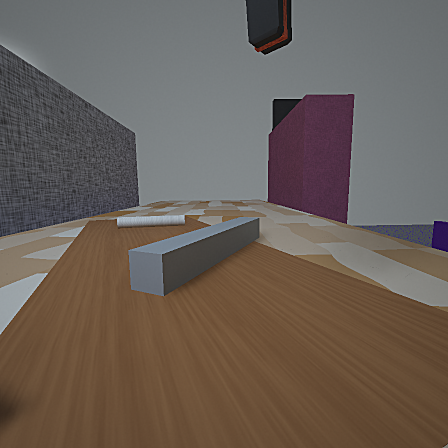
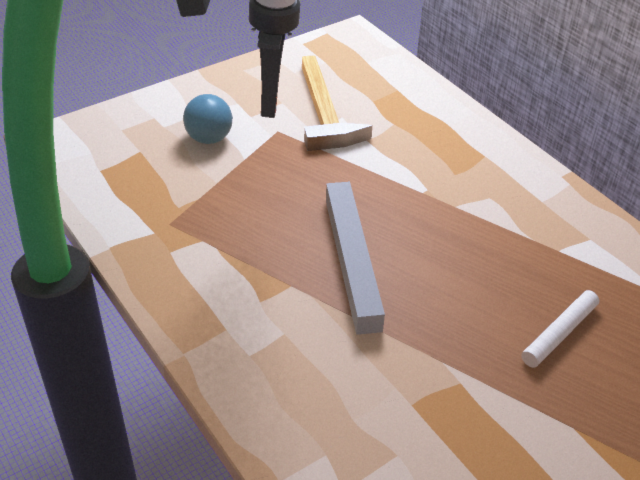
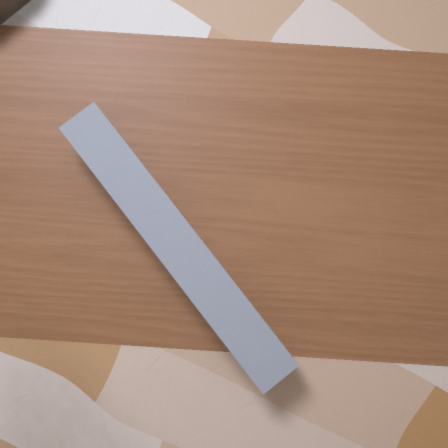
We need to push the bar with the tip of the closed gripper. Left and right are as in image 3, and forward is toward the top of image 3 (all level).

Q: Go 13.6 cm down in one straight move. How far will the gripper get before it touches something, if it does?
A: All the way
